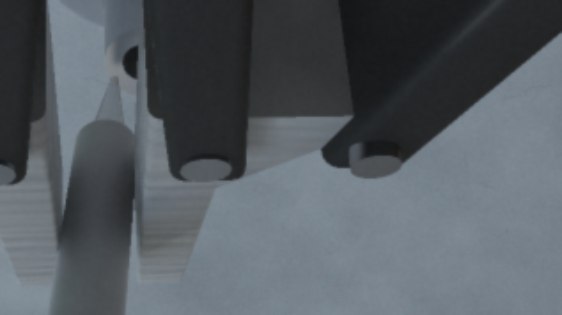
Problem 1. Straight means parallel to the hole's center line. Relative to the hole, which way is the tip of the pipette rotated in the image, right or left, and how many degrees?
Right, 4 degrees
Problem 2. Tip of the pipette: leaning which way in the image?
Right
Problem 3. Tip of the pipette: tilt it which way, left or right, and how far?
4° to the left
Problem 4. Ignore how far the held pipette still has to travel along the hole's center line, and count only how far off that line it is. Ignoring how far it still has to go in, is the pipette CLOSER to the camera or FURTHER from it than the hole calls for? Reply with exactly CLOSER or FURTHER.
FURTHER
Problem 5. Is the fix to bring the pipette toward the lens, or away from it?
Toward the lens, 1 mm.
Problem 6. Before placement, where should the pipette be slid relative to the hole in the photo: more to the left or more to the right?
It should be slid more to the right.
